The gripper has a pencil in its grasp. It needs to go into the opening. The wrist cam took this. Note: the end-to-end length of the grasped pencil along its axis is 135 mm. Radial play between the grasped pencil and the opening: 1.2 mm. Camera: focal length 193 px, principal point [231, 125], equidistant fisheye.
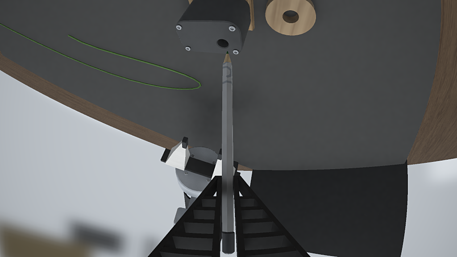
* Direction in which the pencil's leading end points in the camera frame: [-0.01, -0.94, 0.34]
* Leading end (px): [227, 51]
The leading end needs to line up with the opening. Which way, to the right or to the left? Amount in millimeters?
Left, 5.6 mm
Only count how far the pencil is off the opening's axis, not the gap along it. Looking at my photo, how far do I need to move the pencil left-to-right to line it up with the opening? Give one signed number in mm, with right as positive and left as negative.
-5.6 mm
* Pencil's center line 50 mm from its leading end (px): [227, 111]
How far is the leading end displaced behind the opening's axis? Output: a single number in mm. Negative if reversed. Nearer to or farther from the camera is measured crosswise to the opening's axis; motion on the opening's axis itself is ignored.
-4.2
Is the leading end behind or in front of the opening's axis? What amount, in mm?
In front, 4.2 mm
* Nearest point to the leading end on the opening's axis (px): [219, 52]
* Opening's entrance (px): [222, 43]
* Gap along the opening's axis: 9.3 mm
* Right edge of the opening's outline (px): [228, 45]
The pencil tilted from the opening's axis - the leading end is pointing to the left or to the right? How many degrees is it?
Left, 15°
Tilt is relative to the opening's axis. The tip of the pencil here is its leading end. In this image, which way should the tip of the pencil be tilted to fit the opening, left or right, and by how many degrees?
Right, 15 degrees
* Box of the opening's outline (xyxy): [216, 39, 228, 48]
